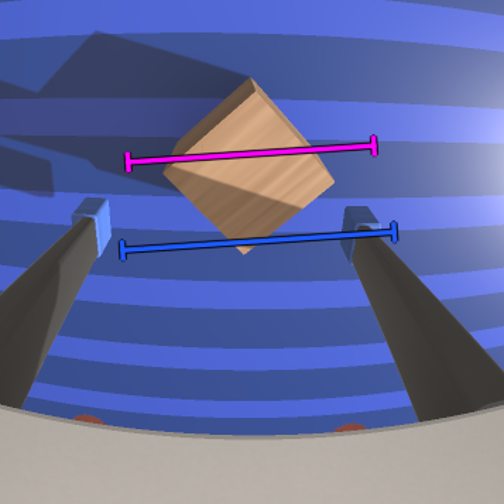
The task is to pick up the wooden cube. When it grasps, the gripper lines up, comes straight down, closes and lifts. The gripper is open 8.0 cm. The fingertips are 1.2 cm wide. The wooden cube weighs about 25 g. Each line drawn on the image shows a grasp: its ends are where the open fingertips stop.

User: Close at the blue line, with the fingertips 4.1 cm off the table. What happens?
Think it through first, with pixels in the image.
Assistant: Open fingertips: (122, 250) and (394, 232)
Way in: clear.
Between the pads: nothing. They close 0.6 cm short of it.
Answer: The fingers miss it, and close on air.
